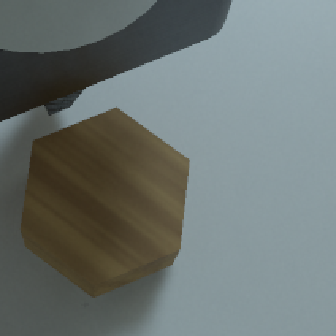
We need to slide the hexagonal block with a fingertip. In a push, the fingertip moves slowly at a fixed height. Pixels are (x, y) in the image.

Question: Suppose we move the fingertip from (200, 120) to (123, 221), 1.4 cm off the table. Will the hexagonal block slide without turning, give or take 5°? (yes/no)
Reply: no
